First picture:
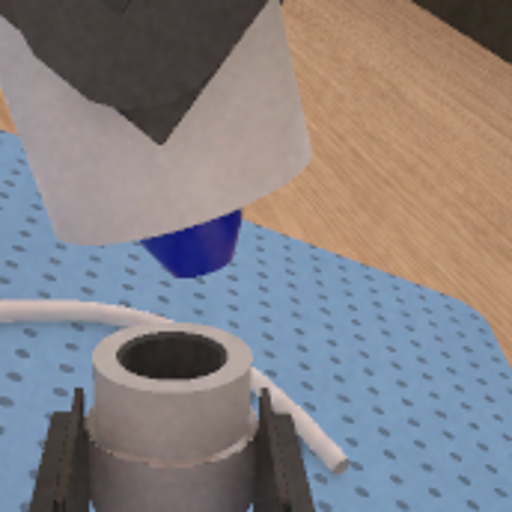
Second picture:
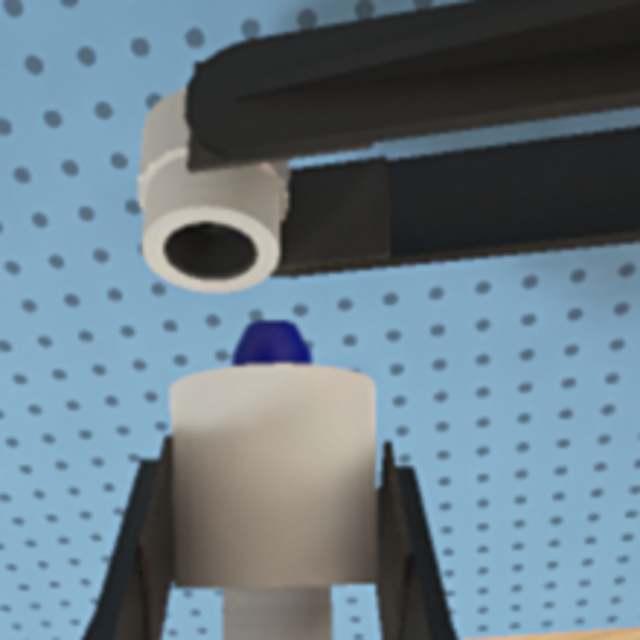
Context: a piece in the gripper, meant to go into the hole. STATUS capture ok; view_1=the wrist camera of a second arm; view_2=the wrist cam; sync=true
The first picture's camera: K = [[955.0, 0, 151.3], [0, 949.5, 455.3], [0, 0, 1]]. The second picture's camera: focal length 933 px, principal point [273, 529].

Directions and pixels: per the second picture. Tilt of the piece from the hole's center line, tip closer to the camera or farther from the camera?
closer
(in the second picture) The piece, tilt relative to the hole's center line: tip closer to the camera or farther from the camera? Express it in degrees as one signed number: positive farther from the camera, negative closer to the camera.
-17
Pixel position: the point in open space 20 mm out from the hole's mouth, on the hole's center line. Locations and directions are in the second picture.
[205, 354]
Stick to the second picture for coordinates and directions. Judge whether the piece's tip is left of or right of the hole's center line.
right
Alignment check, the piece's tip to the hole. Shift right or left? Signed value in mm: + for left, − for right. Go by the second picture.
10
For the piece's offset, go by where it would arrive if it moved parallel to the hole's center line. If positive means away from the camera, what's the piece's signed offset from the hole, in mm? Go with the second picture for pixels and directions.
-7 mm
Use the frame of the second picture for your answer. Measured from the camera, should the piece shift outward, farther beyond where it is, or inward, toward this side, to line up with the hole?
Outward
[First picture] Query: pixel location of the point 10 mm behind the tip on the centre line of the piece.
[180, 188]
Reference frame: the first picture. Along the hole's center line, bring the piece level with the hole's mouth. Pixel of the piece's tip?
[199, 393]
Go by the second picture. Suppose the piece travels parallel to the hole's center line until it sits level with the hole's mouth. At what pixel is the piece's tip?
[273, 230]
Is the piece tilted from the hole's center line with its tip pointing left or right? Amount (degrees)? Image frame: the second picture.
left, 3°
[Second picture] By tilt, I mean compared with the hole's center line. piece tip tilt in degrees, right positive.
-3
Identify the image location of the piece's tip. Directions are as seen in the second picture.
[271, 326]
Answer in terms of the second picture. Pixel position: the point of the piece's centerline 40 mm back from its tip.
[276, 578]
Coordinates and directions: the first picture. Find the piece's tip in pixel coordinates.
[202, 264]
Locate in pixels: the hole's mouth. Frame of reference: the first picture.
[172, 354]
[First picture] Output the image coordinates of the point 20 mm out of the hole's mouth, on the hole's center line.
[173, 222]
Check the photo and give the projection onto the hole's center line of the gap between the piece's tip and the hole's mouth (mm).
18 mm
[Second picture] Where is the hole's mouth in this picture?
[210, 252]
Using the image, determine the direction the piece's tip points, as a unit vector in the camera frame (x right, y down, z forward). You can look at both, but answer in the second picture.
[-0.02, -1.00, 0.06]
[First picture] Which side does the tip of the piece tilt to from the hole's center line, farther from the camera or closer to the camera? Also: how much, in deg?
closer, 1°
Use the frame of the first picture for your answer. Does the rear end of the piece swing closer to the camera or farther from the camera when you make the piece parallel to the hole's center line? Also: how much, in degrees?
closer, 1°
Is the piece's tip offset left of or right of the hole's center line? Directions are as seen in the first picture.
right
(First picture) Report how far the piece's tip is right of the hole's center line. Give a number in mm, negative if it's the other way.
4
